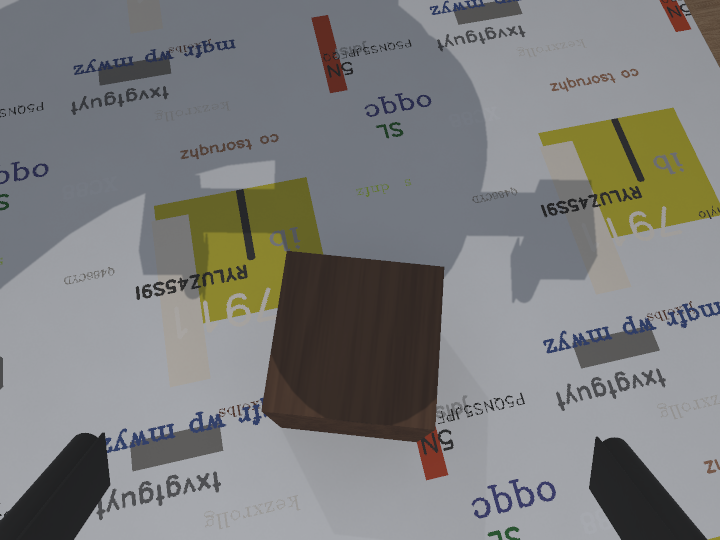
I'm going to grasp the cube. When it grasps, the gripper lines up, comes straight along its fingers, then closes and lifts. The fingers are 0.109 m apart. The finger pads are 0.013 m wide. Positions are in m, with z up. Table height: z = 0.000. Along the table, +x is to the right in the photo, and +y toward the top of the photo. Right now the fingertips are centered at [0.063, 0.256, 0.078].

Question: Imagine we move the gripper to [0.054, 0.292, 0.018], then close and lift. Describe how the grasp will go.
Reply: It's held firmly, and lifts cleanly.
